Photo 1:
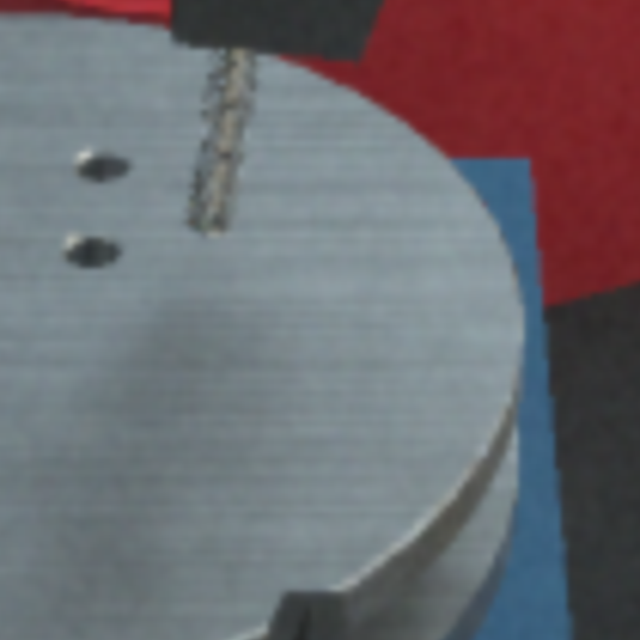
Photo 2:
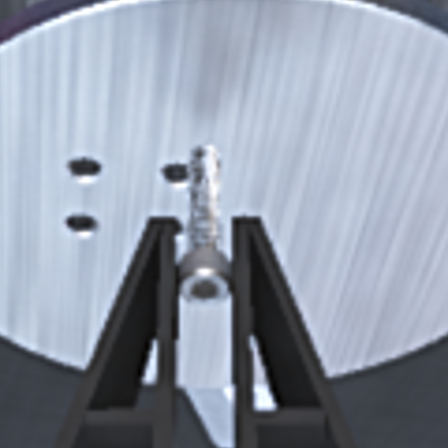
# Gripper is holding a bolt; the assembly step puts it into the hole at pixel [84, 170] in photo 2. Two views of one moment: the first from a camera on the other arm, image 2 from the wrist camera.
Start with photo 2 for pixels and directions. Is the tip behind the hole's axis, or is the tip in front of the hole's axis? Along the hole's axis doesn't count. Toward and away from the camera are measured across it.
In front

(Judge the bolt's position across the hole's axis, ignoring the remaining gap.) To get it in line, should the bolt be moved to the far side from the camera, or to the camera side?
To the far side from the camera, 9.1 mm.

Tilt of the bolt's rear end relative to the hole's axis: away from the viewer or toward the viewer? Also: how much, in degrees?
Toward, 10 degrees

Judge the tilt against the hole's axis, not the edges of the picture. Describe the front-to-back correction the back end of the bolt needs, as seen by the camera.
Leaning away from the camera
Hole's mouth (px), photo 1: (102, 164)
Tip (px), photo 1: (208, 224)
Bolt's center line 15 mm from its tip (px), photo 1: (234, 67)
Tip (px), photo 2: (204, 155)
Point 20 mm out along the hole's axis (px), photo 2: (75, 295)
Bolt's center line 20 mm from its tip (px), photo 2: (204, 268)
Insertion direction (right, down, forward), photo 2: [-0.01, -0.75, 0.66]
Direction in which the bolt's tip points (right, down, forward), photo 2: [-0.01, -0.63, 0.78]
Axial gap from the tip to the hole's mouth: 4.3 mm
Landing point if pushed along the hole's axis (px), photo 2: (204, 129)
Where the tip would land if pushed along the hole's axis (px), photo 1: (210, 268)
